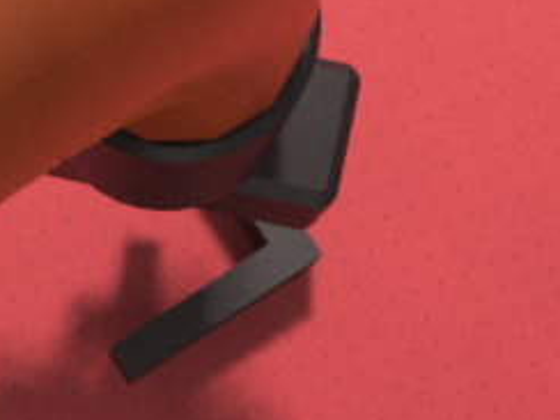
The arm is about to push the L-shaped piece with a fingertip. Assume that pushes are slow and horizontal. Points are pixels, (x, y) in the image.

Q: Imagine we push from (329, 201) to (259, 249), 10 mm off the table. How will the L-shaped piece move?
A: It slides along with almost no turn.
